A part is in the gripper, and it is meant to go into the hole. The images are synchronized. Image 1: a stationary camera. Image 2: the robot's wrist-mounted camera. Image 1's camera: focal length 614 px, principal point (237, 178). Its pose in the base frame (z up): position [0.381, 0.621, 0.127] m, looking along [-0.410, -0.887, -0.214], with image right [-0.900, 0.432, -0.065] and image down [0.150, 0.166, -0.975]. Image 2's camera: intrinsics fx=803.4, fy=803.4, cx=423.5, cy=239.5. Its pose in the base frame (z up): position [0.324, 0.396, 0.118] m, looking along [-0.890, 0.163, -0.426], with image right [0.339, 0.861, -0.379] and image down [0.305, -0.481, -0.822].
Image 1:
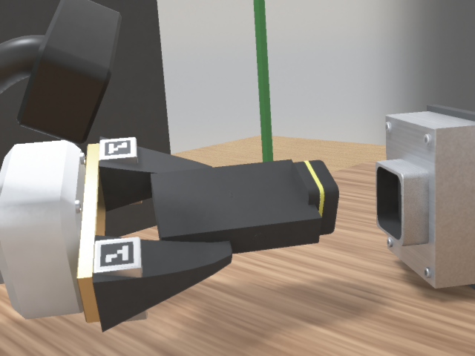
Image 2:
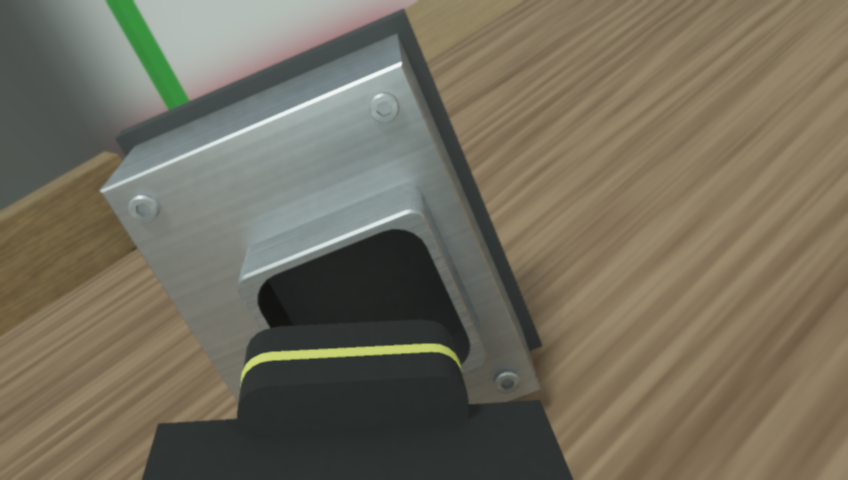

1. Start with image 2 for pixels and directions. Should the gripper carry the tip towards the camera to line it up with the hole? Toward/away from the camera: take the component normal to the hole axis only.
No
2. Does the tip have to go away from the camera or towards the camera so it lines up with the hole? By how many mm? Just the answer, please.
Away, 5.6 mm
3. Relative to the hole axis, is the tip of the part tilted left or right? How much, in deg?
Left, 3.1°
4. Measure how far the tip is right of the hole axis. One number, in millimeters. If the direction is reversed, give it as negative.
-1.9
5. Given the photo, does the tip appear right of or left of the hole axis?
Left
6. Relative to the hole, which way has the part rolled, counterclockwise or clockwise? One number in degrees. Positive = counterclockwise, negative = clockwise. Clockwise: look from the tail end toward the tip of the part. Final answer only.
-23.1
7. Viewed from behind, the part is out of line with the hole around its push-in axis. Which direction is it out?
Clockwise
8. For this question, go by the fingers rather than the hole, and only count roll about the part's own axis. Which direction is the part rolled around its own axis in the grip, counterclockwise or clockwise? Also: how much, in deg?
0.0°
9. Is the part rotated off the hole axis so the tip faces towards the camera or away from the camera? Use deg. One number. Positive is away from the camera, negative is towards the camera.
1.4
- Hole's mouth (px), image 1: (388, 202)
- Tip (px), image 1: (327, 196)
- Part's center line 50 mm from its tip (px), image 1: (218, 208)
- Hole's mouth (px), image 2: (366, 324)
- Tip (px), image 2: (352, 403)
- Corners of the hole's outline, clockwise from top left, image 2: (245, 286), (413, 218), (479, 361), (324, 419)
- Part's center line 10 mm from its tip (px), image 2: (355, 452)
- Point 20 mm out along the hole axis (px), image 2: (366, 397)
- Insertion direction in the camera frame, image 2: [-0.06, -0.44, 0.90]
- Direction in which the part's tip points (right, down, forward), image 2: [-0.12, -0.41, 0.90]
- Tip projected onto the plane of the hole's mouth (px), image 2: (355, 296)
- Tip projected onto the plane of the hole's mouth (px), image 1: (388, 190)
